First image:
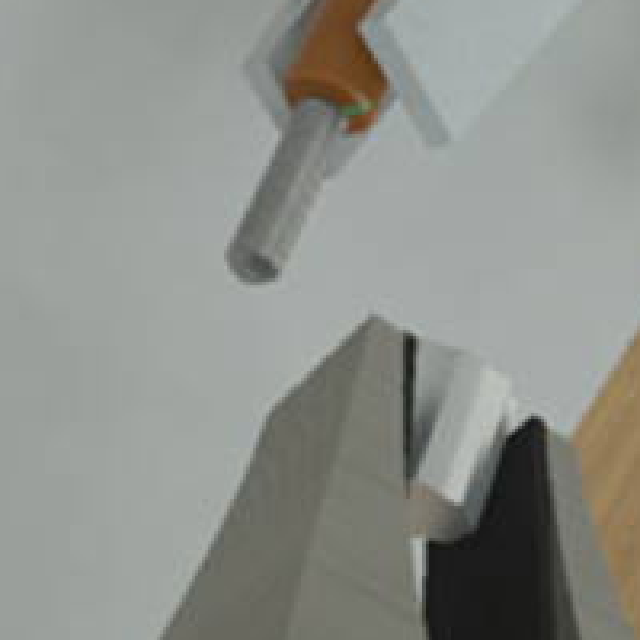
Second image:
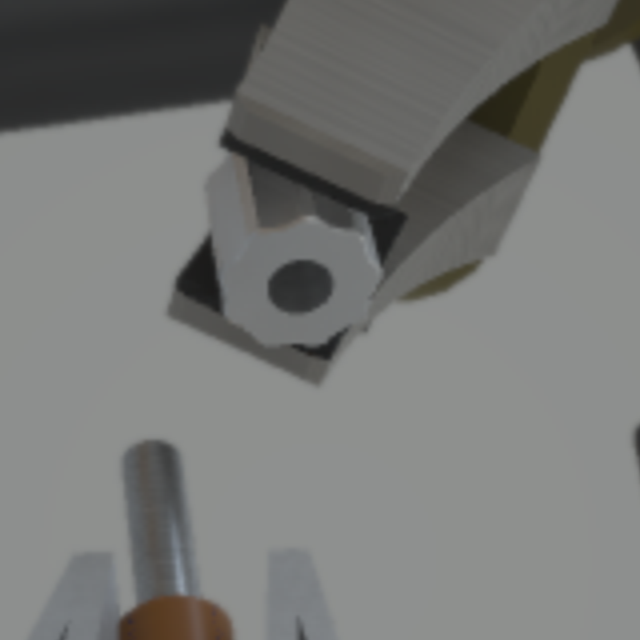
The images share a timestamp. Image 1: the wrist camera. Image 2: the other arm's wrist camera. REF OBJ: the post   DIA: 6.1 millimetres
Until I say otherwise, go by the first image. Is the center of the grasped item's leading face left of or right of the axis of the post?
right
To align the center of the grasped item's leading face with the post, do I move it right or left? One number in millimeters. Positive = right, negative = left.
-23.3
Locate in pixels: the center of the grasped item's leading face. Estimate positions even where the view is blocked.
(446, 378)
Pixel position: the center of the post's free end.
(247, 276)
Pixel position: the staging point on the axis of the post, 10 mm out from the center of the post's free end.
(210, 355)
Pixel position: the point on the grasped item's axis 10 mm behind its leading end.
(416, 461)
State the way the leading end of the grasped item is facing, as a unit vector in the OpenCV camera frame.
[0.29, -0.82, 0.48]
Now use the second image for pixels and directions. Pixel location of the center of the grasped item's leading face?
(300, 287)
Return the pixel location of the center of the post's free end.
(150, 452)
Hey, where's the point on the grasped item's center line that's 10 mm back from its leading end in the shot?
(287, 224)
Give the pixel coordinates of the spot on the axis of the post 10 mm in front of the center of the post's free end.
(142, 386)
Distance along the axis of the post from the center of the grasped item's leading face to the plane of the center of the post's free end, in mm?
2.6 mm
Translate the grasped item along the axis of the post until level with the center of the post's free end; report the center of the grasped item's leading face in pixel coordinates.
(304, 304)
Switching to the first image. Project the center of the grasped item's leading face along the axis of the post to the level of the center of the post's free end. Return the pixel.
(453, 357)
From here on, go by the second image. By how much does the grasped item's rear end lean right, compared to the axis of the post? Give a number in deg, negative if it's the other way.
1
